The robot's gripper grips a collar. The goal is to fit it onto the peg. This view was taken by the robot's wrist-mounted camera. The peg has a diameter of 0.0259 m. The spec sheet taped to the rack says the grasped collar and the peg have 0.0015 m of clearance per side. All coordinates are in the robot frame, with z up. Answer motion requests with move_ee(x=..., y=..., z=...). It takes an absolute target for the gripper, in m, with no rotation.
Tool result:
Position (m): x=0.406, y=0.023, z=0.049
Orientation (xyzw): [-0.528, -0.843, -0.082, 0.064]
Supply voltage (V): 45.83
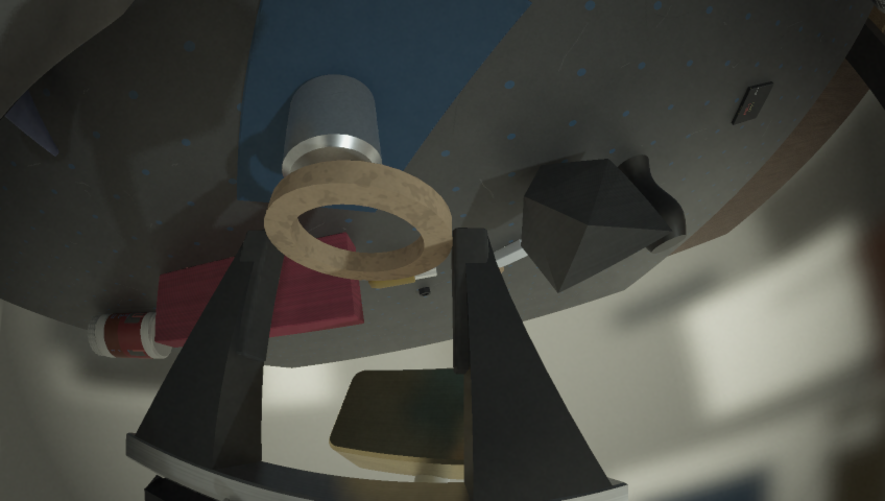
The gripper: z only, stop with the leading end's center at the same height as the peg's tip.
move_ee(x=0.406, y=0.023, z=0.034)
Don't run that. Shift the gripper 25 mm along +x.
move_ee(x=0.431, y=0.023, z=0.049)
